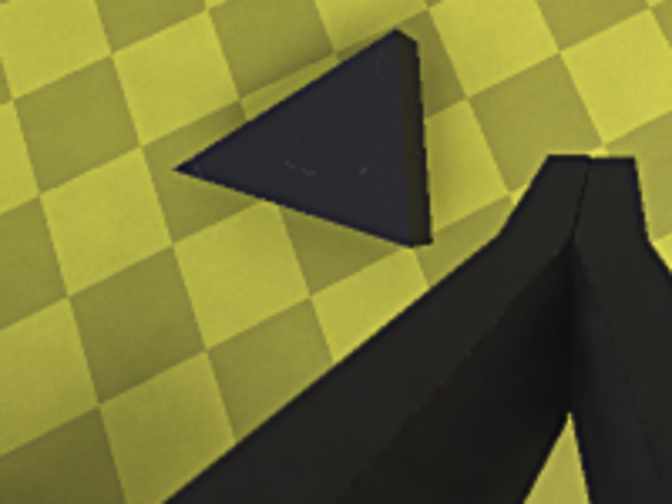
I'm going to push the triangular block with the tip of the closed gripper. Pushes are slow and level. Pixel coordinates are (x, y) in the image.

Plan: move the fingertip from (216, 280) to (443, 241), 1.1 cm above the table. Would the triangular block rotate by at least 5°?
Yes.
